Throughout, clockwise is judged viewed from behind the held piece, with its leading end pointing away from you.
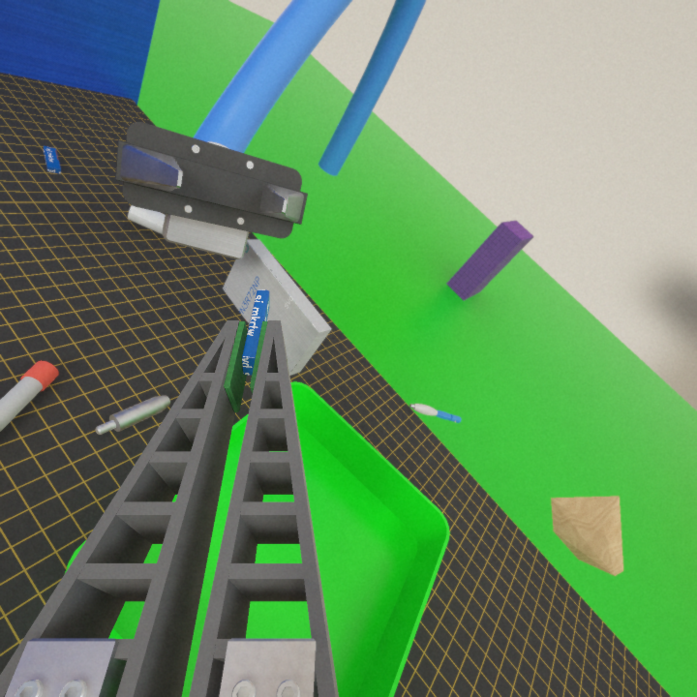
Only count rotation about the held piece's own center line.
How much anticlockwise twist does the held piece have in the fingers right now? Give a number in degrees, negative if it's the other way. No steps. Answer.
-9.2
